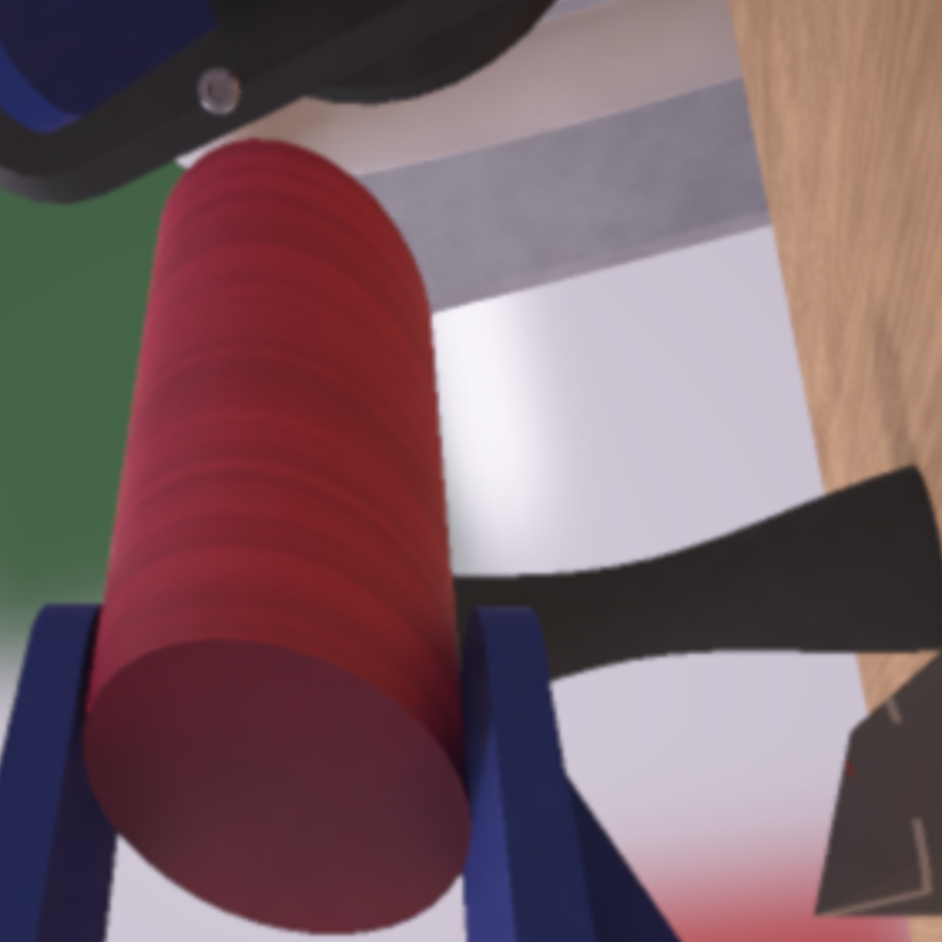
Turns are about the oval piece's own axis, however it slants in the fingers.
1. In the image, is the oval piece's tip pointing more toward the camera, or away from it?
away
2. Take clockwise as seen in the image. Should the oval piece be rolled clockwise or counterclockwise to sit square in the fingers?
clockwise
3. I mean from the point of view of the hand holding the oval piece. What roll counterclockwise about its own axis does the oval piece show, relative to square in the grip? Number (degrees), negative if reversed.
+20
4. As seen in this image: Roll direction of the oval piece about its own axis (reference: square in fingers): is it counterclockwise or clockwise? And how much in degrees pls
counterclockwise, 20 deg
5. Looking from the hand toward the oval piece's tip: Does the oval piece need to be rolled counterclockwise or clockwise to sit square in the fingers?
clockwise
